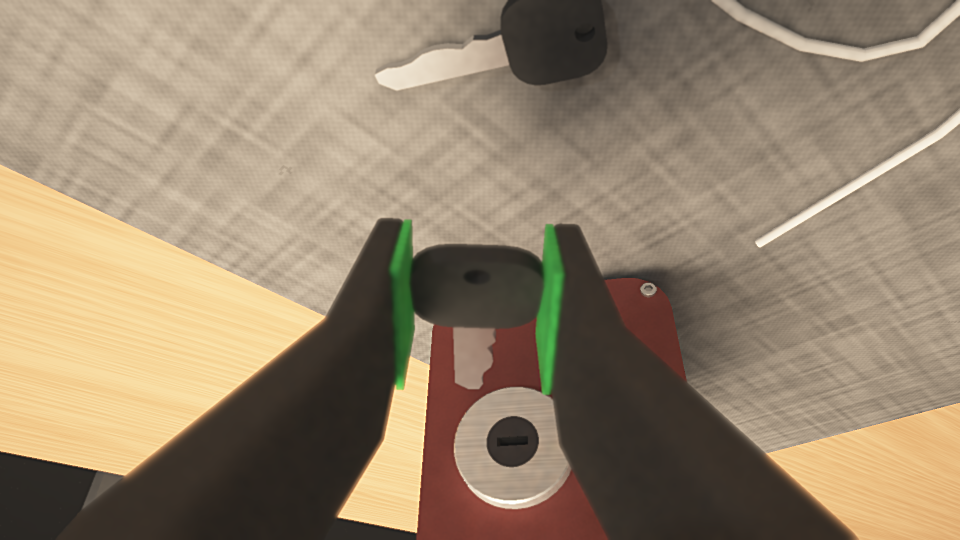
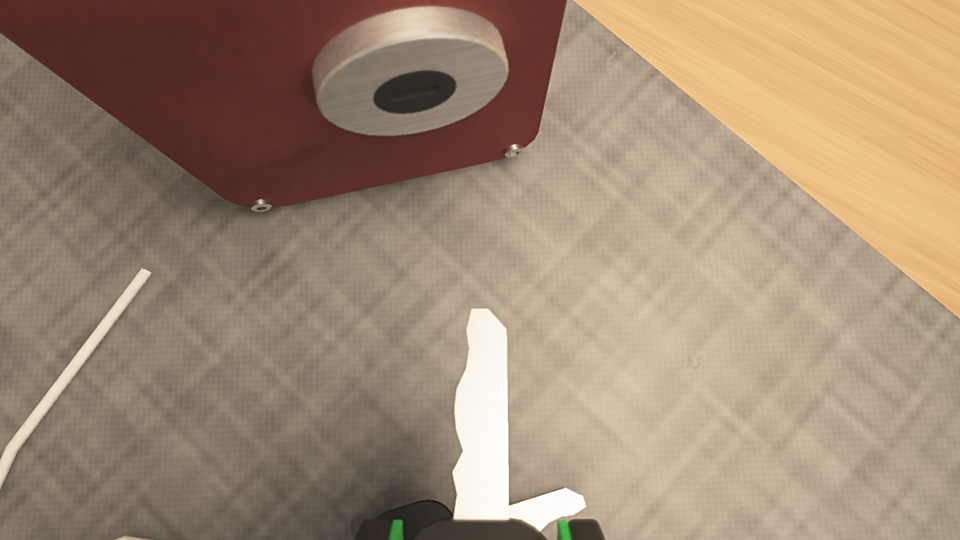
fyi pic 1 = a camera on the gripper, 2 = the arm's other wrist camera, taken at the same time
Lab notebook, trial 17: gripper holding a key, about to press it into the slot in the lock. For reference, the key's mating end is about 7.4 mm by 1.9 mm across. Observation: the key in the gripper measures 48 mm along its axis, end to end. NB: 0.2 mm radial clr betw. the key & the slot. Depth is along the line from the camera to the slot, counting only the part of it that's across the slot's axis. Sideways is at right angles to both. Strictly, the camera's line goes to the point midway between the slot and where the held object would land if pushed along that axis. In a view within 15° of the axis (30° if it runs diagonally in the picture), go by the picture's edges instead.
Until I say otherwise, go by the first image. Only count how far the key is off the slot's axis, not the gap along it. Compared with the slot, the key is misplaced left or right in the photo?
Left

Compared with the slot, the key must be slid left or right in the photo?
Right

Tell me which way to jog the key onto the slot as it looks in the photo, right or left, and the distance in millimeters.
Right, 3.0 millimeters

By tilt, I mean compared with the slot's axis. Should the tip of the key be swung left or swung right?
It should be swung right.

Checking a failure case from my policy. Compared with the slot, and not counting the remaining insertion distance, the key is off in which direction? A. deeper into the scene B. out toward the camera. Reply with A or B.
B

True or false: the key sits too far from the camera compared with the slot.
False

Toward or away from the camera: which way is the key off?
Toward the camera

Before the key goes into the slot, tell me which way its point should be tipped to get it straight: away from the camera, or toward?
Toward

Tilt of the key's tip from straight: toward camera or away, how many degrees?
Away, 9.3°

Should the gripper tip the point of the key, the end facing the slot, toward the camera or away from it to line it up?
Toward the camera
